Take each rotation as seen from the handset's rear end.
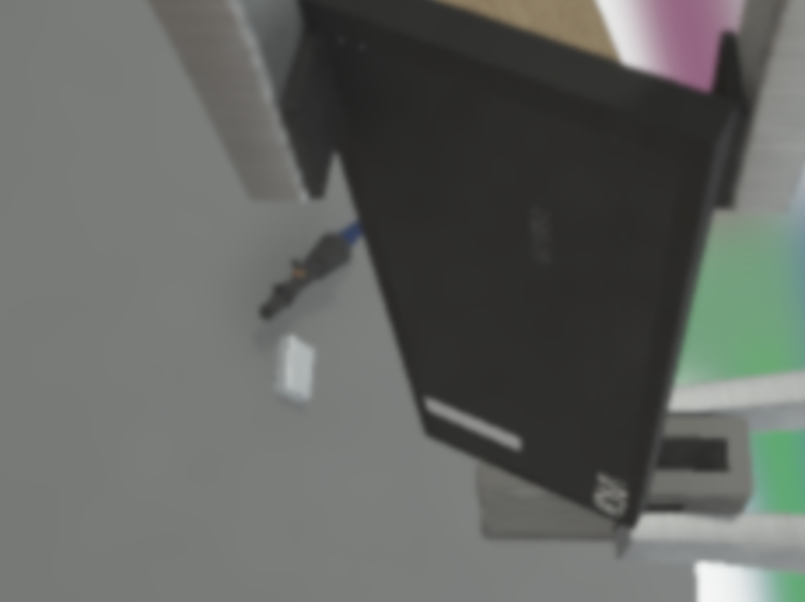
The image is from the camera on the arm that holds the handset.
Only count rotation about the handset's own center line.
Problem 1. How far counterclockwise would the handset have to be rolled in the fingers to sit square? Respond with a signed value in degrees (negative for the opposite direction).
+25
